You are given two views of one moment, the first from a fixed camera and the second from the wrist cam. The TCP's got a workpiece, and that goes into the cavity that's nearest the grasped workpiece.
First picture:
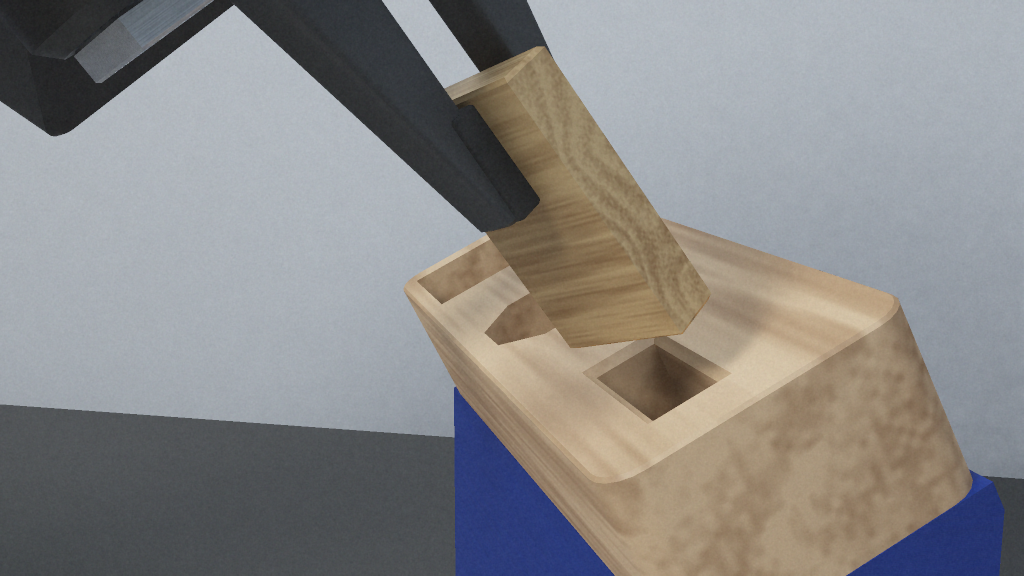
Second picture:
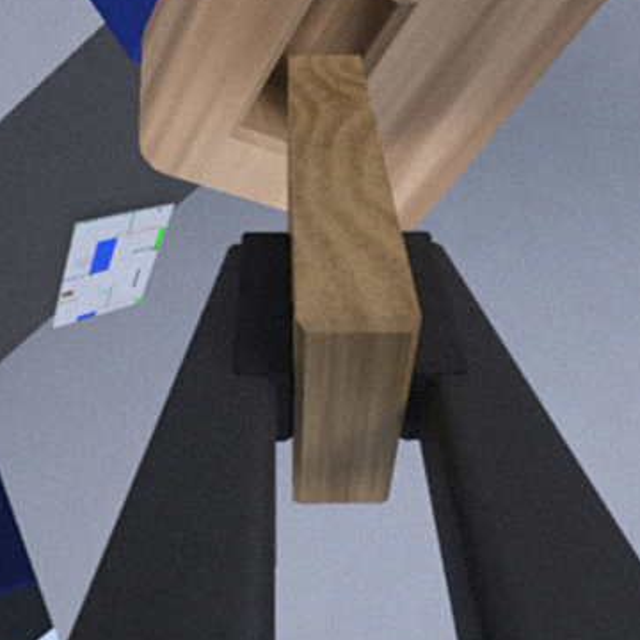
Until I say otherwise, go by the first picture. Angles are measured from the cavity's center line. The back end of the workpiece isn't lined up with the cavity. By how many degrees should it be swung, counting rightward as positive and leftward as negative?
+8.5°

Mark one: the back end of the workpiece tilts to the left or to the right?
left

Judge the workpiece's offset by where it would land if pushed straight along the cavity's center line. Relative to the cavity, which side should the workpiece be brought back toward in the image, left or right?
Left

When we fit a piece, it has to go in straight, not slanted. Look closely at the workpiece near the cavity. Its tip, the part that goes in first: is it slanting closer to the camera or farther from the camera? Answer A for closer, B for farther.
B

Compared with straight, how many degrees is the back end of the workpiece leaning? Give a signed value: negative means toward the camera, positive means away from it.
-2.4°

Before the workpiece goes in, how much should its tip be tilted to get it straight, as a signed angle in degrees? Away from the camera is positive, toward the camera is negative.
-2.4°

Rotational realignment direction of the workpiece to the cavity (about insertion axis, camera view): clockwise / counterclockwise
clockwise

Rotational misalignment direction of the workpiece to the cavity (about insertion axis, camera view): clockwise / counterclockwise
counterclockwise

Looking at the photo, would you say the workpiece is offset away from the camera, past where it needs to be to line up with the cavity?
No

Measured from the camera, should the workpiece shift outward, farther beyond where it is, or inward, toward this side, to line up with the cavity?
Outward

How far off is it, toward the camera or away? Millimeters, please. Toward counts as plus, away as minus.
+5.1 mm
